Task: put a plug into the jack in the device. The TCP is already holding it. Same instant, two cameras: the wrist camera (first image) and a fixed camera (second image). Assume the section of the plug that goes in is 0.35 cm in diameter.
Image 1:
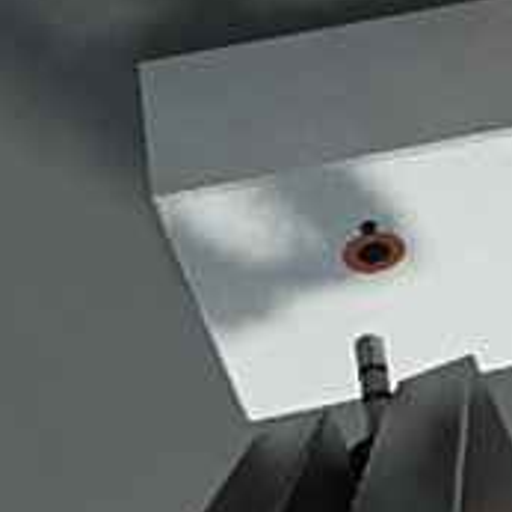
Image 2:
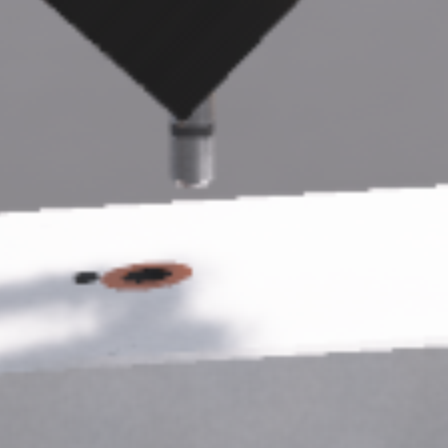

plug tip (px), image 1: (367, 338)
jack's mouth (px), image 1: (374, 252)
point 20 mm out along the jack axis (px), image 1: (404, 396)
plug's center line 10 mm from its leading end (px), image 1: (380, 415)
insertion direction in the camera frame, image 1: [-0.22, -0.83, 0.51]
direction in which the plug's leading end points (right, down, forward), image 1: [-0.19, -0.88, 0.43]
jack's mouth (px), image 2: (146, 276)
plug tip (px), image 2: (192, 182)
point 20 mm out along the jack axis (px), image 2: (121, 34)
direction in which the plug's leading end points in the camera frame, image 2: [-0.05, 0.94, 0.34]
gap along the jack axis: 8 mm
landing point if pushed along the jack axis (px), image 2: (202, 282)
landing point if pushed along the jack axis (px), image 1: (356, 282)
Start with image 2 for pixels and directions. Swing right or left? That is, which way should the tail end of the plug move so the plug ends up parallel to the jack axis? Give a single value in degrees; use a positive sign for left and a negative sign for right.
5
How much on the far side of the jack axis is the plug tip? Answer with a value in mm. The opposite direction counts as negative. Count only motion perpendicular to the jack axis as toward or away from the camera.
-3
